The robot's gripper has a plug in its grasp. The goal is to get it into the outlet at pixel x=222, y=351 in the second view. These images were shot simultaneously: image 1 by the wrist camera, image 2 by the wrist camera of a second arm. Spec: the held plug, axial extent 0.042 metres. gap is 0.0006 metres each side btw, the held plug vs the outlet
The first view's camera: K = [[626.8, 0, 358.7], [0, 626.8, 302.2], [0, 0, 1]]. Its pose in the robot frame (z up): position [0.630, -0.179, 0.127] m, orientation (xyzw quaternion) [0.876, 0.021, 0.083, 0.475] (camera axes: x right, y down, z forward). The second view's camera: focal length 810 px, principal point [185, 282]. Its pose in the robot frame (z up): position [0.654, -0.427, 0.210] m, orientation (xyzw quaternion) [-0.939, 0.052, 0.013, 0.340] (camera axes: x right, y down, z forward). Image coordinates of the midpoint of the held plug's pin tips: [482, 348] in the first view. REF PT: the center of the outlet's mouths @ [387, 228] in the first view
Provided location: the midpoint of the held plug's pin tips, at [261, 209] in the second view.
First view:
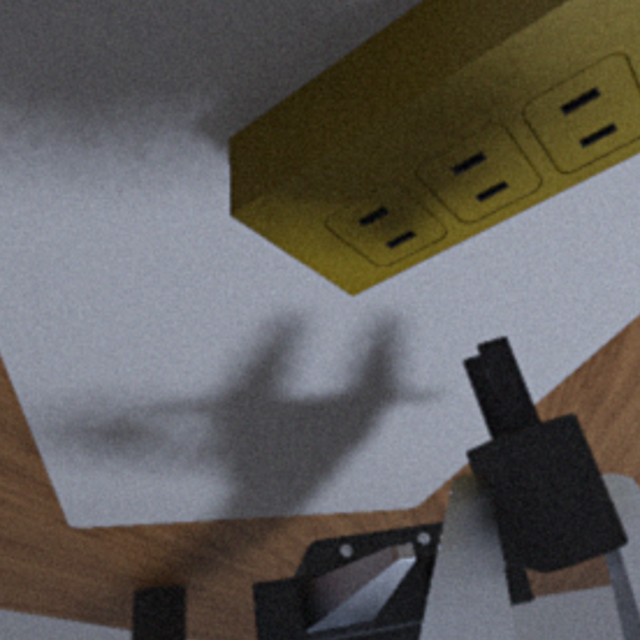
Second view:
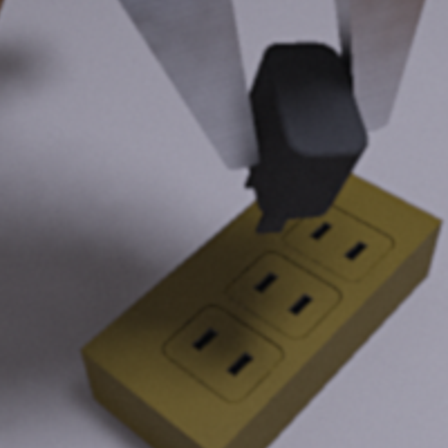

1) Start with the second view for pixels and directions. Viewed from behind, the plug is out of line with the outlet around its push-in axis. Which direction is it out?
Clockwise
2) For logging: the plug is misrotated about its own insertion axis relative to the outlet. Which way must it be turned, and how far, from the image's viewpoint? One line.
counterclockwise 36.0 degrees
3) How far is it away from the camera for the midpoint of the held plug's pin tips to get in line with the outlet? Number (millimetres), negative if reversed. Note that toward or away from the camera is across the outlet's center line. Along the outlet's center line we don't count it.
-13
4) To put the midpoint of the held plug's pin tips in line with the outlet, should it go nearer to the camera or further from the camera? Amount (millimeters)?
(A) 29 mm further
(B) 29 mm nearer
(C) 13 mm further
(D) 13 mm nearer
D
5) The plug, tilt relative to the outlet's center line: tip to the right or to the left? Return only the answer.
Left
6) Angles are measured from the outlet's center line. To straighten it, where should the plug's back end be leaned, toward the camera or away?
It should be leaned away from the camera.
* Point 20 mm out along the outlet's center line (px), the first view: [400, 293]
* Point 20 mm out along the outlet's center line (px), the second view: [220, 306]
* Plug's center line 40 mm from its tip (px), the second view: [312, 101]
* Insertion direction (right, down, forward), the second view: [0.06, 0.64, 0.77]
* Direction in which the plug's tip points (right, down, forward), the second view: [-0.17, 0.46, 0.87]
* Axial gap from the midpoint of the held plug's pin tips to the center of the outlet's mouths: 42 mm
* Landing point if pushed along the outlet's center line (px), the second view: [259, 314]
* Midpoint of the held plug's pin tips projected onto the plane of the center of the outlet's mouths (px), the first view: [443, 197]
